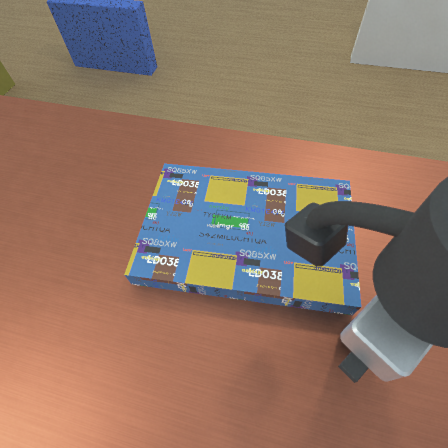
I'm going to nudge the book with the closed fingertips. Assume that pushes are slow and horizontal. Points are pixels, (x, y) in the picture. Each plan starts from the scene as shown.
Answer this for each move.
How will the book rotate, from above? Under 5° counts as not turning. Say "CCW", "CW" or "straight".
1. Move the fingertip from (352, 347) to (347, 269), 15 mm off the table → CCW
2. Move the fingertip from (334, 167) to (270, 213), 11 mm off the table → CW
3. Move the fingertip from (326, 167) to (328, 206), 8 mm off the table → CW
